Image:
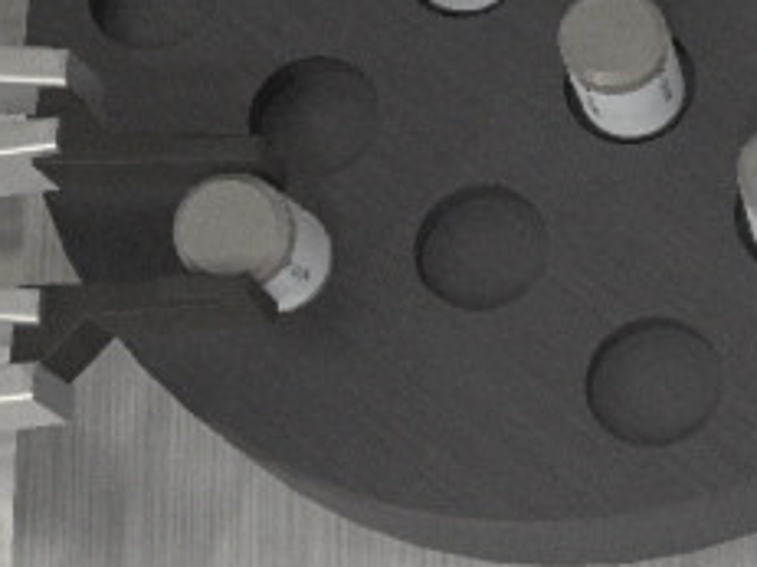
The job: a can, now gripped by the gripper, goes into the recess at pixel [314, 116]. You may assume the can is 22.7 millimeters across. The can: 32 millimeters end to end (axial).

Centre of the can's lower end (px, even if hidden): x=282, y=260
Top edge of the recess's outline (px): x=319, y=56
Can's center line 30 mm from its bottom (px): x=231, y=229
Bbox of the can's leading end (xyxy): [238, 216, 326, 303]
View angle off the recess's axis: 30°
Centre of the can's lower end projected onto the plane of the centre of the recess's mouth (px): x=298, y=278
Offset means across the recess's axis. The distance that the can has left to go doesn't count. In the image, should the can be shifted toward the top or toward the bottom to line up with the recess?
Toward the top
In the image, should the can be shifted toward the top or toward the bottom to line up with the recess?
Toward the top
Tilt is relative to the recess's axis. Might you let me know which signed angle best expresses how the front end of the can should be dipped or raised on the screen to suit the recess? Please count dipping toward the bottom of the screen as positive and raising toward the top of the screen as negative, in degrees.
+10°
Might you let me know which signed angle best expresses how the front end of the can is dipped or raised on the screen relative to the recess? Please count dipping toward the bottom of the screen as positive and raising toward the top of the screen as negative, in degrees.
-10°
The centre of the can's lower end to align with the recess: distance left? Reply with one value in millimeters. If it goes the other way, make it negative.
0
